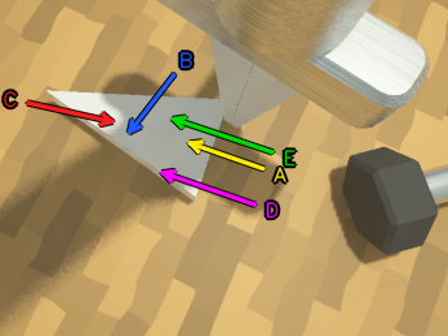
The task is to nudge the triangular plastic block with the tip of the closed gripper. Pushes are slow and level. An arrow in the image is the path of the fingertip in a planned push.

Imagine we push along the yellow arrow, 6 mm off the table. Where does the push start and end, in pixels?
From (263, 168) to (190, 143)

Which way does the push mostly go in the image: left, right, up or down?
left

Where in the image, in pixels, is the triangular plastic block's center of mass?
(156, 132)

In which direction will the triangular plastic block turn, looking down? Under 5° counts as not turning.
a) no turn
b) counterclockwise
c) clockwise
a
